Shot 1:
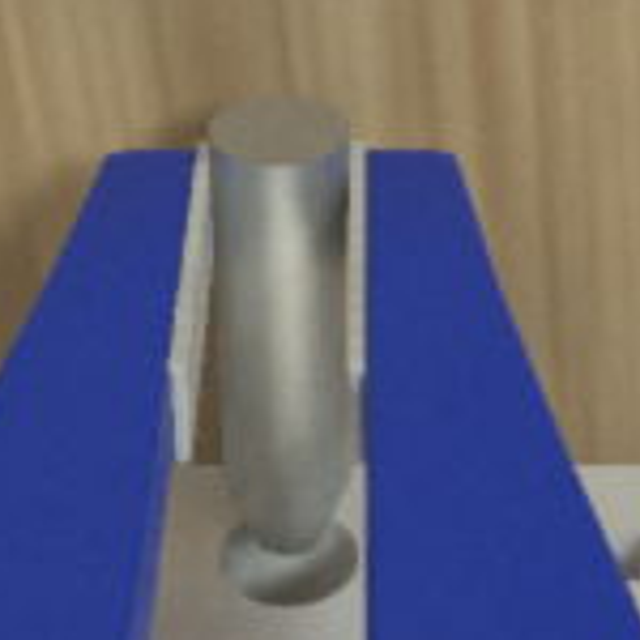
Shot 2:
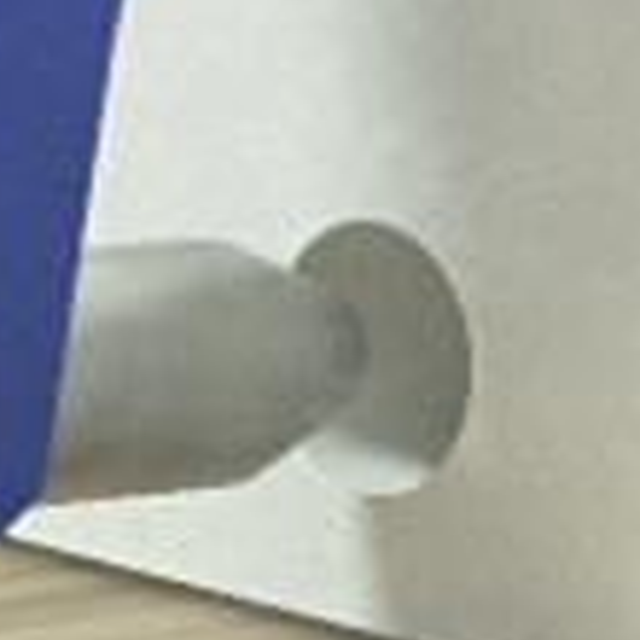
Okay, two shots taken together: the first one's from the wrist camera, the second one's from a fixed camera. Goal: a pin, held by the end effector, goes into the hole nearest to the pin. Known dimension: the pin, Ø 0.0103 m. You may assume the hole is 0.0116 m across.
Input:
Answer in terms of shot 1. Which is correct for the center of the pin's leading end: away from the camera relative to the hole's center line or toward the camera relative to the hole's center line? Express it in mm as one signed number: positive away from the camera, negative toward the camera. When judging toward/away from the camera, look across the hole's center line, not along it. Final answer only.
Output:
-0.4
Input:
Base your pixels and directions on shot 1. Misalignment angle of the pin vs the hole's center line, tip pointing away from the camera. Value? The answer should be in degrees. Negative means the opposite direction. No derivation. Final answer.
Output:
-0.1
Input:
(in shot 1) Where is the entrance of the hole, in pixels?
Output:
(289, 556)
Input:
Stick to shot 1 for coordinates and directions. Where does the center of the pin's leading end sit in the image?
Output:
(288, 531)
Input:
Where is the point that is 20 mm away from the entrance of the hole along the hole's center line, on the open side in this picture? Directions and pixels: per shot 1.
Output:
(284, 361)
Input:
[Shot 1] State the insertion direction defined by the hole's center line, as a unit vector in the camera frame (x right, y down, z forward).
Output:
[0.00, 0.87, 0.49]
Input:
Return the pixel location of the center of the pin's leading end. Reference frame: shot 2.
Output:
(317, 352)
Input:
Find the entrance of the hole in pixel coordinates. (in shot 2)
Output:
(370, 357)
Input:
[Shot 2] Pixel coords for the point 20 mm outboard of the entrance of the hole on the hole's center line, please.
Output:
(21, 390)
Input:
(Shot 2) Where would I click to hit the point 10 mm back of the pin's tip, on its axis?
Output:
(144, 369)
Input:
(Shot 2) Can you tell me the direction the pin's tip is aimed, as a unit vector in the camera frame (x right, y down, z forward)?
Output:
[0.80, -0.01, 0.60]
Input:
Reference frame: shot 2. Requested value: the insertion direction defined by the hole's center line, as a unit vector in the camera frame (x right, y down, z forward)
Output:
[0.80, -0.01, 0.60]
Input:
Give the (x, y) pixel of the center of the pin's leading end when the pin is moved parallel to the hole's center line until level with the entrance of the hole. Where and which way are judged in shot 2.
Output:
(370, 347)
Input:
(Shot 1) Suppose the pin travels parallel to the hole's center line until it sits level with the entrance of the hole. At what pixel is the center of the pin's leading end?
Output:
(289, 560)
